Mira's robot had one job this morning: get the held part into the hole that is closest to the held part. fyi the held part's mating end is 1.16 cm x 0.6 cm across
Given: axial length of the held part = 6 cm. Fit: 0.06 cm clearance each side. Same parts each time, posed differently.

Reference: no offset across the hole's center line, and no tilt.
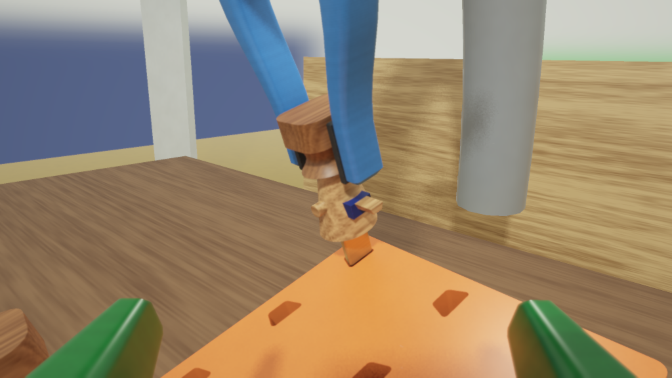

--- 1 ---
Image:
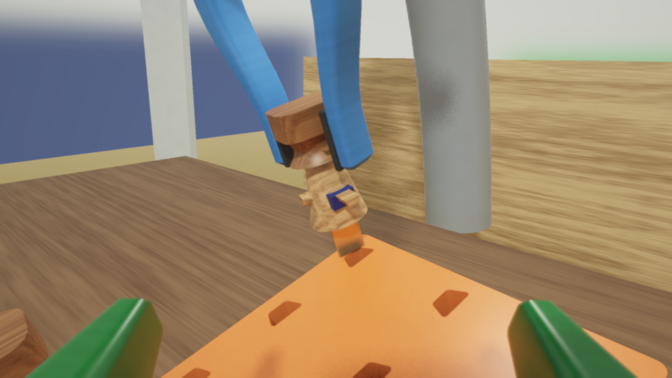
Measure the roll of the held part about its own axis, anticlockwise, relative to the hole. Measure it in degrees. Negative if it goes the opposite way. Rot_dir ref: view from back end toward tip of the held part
-13
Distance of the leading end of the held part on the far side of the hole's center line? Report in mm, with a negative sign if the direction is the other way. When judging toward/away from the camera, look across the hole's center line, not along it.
5
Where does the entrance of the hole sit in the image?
(357, 255)

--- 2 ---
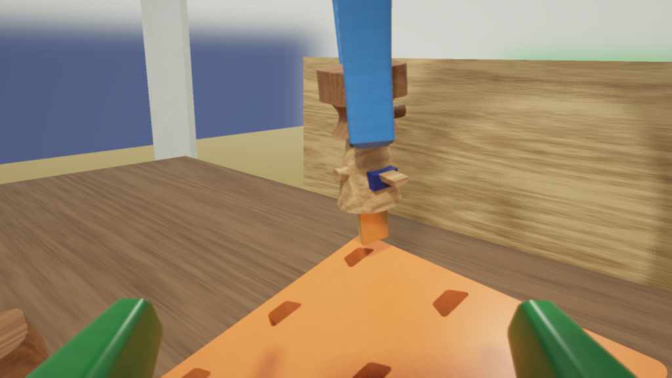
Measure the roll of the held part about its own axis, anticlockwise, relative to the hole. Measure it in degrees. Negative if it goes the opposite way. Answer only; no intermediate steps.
-10
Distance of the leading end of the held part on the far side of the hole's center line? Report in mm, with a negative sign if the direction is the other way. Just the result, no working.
-7
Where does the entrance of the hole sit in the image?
(357, 255)

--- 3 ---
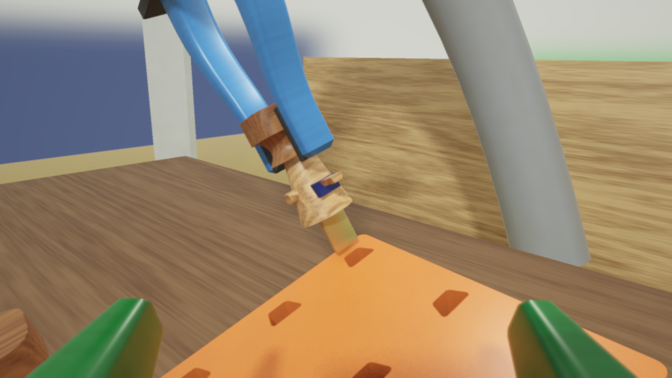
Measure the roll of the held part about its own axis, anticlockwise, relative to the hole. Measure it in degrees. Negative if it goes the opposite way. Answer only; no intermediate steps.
2
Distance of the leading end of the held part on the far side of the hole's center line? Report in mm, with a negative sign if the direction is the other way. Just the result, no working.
6
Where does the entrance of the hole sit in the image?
(357, 255)

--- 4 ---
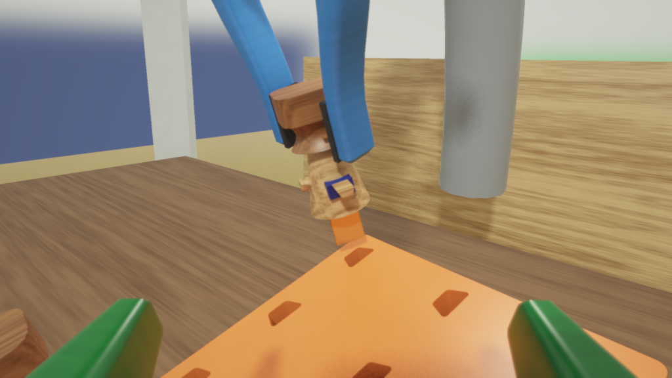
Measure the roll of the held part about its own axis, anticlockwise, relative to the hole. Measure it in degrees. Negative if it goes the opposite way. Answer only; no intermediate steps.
-24
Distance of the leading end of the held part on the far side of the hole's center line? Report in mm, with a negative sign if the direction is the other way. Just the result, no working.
4
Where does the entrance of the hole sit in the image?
(357, 255)

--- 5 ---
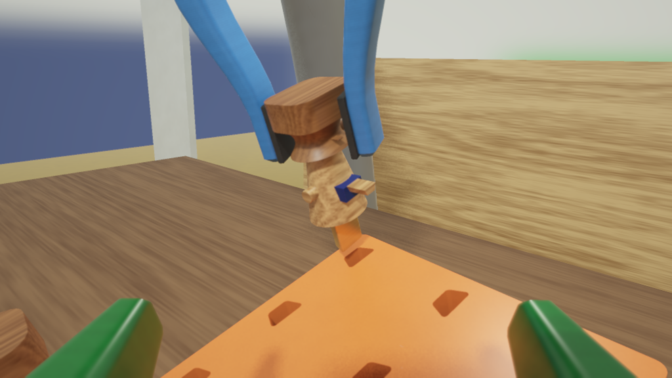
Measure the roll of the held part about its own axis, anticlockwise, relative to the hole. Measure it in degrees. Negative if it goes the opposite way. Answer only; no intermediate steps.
6
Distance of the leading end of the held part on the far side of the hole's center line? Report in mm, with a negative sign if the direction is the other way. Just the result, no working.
1
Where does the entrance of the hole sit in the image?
(357, 255)

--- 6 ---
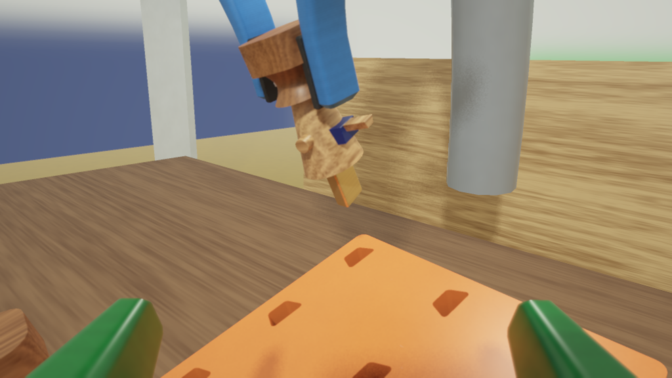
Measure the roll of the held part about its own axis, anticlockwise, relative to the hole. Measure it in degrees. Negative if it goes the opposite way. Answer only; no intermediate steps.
20
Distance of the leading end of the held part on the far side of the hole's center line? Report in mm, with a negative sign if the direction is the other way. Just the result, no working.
-3
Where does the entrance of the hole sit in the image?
(357, 255)
